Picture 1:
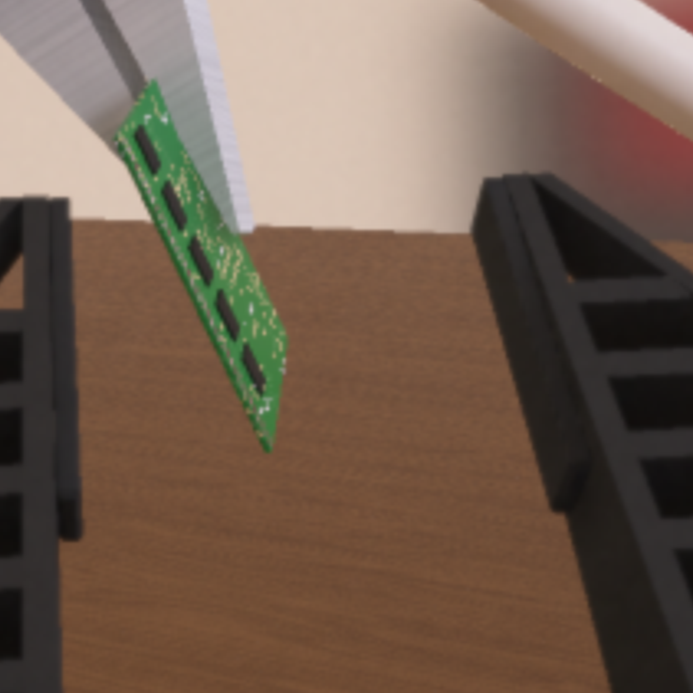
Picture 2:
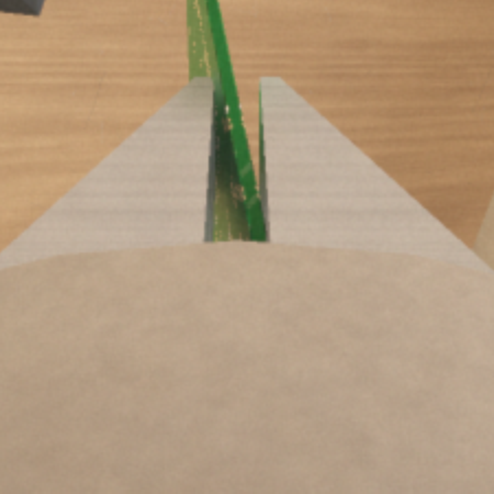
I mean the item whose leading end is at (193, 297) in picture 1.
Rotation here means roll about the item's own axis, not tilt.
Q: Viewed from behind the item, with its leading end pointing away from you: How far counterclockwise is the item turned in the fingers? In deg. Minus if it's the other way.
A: 8
